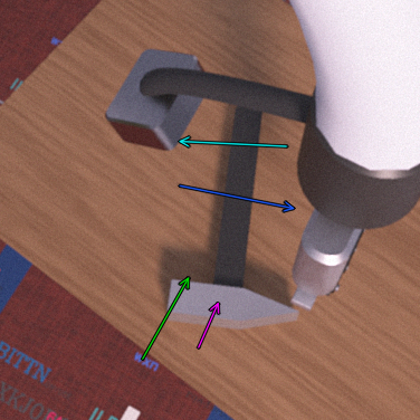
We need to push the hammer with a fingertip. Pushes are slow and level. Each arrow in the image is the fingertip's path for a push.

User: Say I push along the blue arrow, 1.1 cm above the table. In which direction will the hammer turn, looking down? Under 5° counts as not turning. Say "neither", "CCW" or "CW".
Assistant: CW
